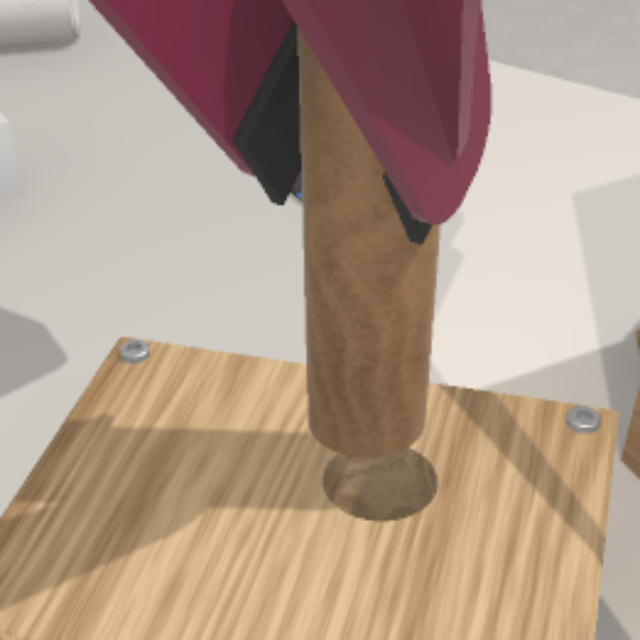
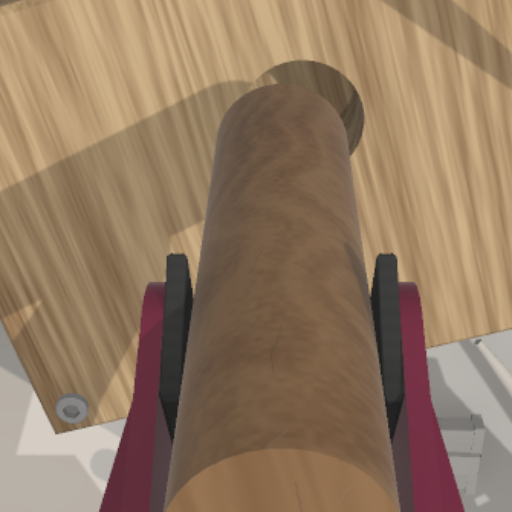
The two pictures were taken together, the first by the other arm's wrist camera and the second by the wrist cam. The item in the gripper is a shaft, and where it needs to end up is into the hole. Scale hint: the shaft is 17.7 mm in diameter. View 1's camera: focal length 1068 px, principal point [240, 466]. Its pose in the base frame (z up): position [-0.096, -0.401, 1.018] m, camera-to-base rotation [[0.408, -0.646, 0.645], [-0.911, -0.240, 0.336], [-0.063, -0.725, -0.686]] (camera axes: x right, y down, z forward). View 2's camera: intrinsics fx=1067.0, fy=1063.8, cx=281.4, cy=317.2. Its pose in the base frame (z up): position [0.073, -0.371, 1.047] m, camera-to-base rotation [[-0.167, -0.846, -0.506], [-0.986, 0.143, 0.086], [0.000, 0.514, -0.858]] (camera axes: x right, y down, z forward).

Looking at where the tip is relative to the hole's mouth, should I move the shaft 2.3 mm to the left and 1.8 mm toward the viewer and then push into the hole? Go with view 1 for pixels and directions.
Not yet. That move goes the wrong way. Move the shaft 2.3 mm to the right and 1.8 mm toward the viewer. Then guide it straight in.

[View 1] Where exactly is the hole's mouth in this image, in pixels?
[379, 479]

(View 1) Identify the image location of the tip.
[366, 418]

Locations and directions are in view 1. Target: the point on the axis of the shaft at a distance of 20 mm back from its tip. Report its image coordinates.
[369, 308]

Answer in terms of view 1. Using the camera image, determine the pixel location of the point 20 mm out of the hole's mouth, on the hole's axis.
[383, 380]

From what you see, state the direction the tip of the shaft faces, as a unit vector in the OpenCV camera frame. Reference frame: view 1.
[0.06, 0.72, 0.69]

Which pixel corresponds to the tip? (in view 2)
[281, 147]

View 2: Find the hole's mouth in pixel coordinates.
[301, 121]

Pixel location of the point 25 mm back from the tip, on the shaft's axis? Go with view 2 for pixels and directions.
[281, 229]

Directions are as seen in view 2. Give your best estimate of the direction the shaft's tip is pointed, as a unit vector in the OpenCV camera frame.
[0.00, -0.51, 0.86]

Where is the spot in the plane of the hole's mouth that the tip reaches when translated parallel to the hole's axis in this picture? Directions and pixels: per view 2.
[281, 117]

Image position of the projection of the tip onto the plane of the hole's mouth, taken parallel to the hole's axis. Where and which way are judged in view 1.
[365, 471]

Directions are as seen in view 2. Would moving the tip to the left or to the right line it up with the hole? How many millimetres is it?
2.9 mm right

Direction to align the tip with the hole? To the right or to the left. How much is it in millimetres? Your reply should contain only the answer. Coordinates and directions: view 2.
2.9 mm right
